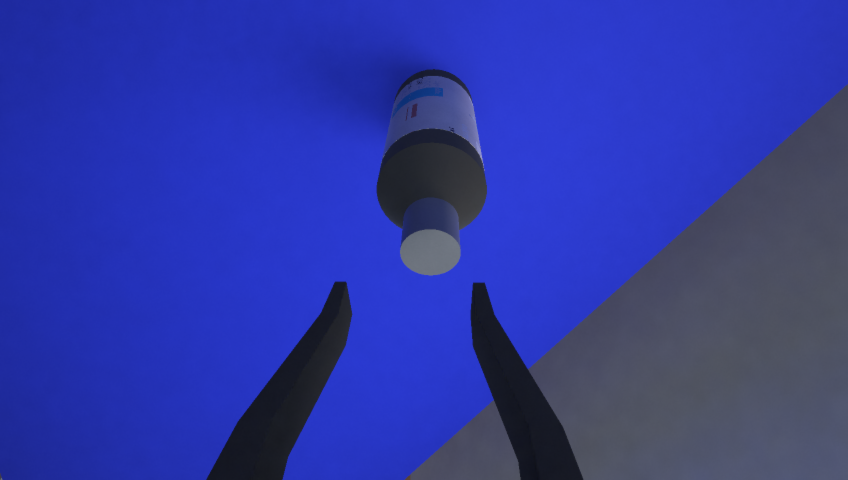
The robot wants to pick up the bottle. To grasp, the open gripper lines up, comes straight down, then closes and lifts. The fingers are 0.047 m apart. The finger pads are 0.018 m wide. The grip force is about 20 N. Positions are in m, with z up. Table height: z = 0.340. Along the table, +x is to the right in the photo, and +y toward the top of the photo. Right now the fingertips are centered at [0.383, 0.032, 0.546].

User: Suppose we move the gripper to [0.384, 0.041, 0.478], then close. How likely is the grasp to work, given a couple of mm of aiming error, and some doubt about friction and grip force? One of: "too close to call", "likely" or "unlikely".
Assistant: unlikely
